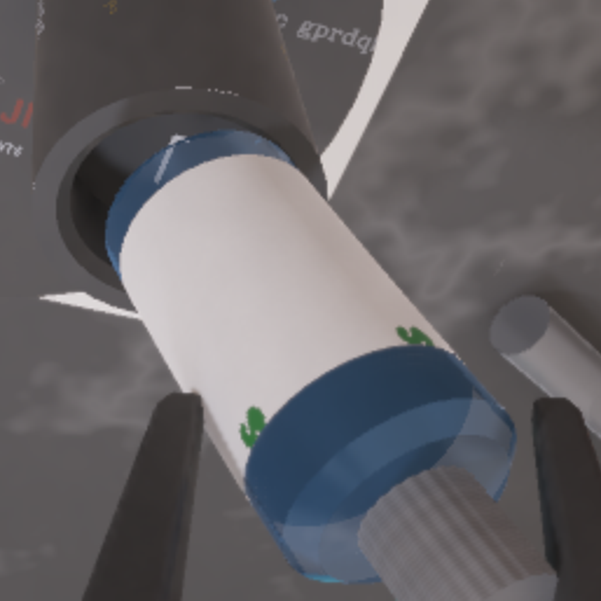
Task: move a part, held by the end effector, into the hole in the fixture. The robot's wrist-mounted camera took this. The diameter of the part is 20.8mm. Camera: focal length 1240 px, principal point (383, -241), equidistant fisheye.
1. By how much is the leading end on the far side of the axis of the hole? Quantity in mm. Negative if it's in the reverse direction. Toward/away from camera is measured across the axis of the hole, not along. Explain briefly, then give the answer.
Leading end at (197, 206), hole at (181, 210)
Gap along the axis ≈ 4.6 mm
Pushed straight in, it lands at (192, 178)
Its miss has a component of 30.3 px towards the camera
Scale that way ≈ 7.35 px/mm
Offset = 30.3 / 7.35 = 4.1 mm
Answer: -4.1
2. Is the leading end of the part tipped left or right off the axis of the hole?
left
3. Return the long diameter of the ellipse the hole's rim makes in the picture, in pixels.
221
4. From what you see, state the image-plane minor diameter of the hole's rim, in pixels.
168
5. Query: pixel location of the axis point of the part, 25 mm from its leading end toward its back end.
(307, 365)
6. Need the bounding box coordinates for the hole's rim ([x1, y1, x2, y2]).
[70, 122, 290, 290]
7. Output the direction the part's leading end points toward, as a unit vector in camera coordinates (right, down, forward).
[-0.49, -0.28, 0.83]
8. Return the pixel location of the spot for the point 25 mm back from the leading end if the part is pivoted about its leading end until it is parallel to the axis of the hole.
(229, 385)
